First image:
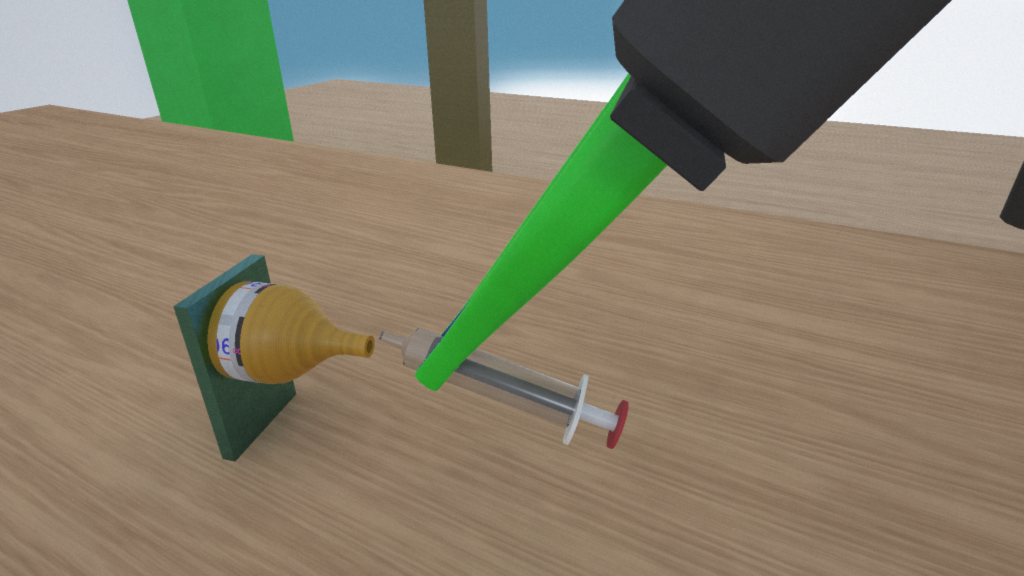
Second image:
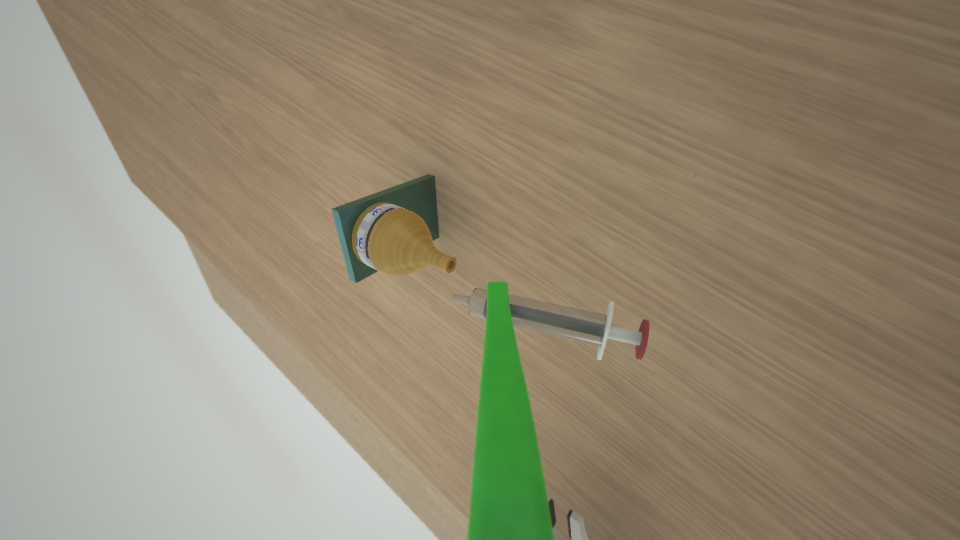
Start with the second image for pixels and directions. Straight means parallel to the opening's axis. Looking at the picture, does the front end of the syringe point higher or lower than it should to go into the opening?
lower

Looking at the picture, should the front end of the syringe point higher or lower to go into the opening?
higher

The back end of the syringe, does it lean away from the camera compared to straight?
Yes

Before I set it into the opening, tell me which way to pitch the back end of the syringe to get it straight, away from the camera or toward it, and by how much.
Toward the camera by 12°

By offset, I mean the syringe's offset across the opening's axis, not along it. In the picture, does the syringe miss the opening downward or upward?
It misses downward in the picture.

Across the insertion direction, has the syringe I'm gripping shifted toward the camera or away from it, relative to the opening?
It has shifted toward the camera.

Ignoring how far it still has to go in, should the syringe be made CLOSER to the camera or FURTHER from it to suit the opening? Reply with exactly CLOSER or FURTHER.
FURTHER

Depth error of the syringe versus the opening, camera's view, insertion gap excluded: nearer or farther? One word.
nearer
